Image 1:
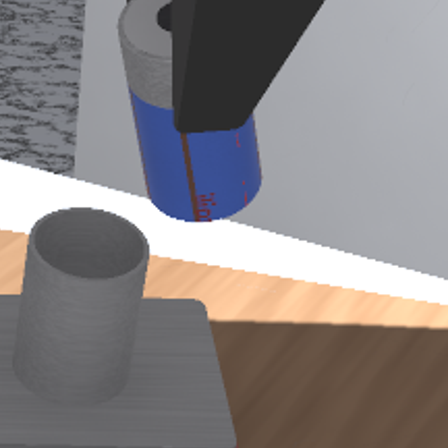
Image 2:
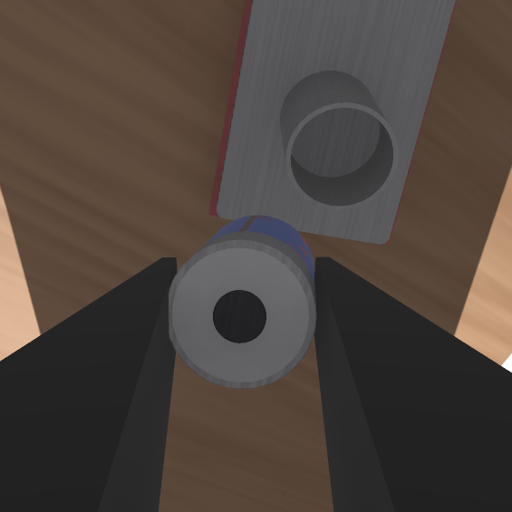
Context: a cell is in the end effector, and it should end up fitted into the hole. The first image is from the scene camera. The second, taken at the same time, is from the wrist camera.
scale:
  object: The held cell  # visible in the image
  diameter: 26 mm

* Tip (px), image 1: (204, 182)
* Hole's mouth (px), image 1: (89, 244)
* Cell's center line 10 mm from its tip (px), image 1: (199, 150)
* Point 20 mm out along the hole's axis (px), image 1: (99, 177)
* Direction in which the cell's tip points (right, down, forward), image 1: [0.22, 0.69, 0.69]
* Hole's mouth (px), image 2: (341, 158)
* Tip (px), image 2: (258, 270)
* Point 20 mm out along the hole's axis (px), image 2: (351, 183)
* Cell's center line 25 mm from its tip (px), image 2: (250, 290)
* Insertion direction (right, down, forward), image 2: [0.03, -0.42, 0.90]
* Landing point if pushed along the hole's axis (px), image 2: (256, 217)
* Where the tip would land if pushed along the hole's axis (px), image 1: (183, 296)

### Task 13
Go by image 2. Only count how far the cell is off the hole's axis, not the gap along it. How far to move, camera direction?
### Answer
12 mm toward the camera.

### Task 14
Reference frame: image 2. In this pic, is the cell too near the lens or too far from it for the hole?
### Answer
Too far

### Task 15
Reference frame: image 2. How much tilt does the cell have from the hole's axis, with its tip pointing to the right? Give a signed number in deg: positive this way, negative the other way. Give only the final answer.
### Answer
1

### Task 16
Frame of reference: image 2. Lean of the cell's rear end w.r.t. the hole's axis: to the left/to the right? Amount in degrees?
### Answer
1 degree left

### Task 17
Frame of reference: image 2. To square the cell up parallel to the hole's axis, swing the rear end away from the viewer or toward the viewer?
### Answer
Away

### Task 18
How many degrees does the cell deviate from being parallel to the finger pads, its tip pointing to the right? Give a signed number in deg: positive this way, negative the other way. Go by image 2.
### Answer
4
